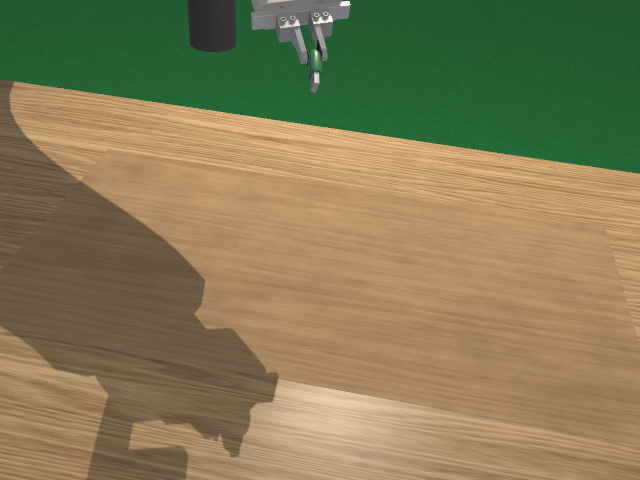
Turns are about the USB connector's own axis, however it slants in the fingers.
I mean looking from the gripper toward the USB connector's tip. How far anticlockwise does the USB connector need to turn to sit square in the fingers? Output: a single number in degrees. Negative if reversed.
-10
